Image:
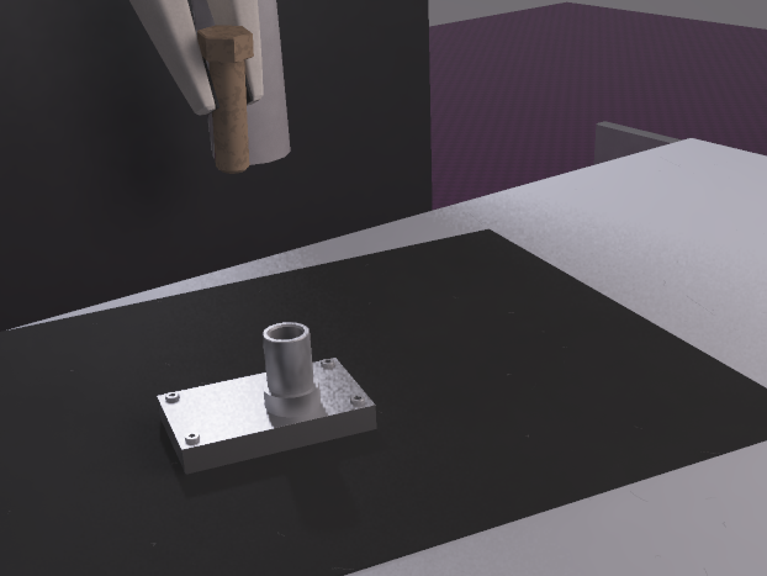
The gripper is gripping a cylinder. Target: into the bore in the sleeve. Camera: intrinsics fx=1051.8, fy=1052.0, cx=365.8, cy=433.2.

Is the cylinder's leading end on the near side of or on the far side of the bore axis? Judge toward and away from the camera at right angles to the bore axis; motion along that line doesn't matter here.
Near side
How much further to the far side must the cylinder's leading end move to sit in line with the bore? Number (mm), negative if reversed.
4.2
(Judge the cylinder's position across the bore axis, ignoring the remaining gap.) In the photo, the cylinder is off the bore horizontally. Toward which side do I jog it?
The right side
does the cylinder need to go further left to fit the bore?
no
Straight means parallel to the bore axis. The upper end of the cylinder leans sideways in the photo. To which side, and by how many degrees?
Right, 3°
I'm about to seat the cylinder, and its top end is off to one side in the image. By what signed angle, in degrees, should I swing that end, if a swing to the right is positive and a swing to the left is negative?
-3°
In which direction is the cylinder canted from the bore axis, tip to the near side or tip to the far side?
Far side
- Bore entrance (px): (285, 331)
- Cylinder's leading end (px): (232, 169)
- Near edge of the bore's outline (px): (286, 338)
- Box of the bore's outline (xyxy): [269, 324, 302, 339]
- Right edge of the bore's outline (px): (302, 330)
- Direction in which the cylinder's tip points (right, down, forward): [-0.02, 0.82, 0.57]
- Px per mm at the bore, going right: 2.6
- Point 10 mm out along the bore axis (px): (283, 308)
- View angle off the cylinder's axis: 70 degrees
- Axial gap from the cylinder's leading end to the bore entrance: 66.2 mm
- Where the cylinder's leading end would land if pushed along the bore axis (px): (252, 339)
